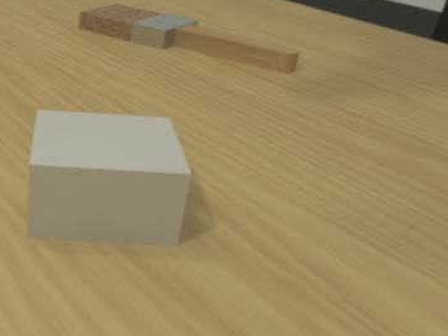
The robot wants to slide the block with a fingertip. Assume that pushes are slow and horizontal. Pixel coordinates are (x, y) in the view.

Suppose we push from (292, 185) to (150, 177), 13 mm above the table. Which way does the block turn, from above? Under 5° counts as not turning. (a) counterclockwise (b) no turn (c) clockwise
b

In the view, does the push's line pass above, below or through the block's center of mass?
Through it
